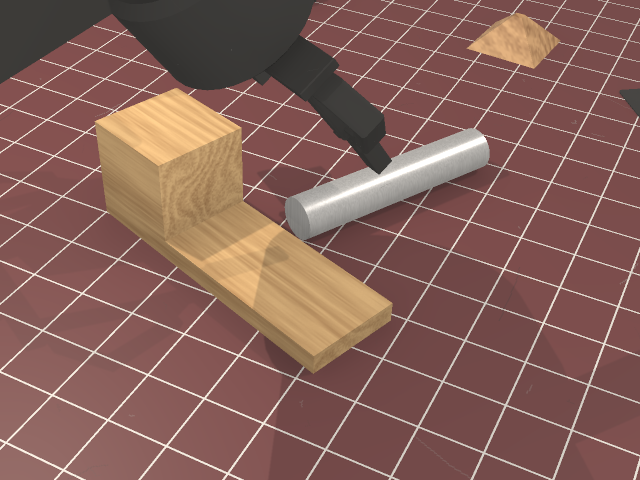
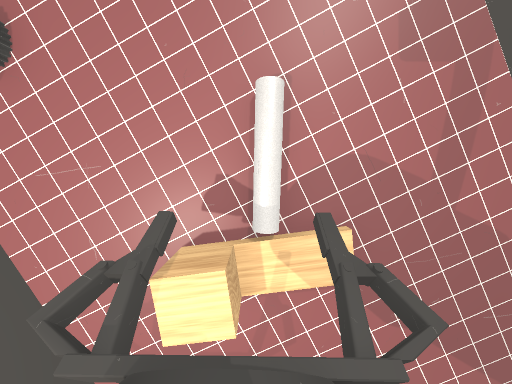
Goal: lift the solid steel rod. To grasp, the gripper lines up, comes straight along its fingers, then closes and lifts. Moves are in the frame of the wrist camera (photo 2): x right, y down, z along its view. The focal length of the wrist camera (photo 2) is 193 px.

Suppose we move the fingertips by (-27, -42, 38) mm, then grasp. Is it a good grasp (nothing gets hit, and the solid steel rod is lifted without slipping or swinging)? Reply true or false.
false

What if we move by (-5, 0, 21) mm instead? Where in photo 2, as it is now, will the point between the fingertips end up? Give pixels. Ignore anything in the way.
(239, 213)

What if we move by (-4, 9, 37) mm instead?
(242, 222)

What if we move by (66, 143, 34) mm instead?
(324, 378)

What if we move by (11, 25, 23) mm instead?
(260, 243)
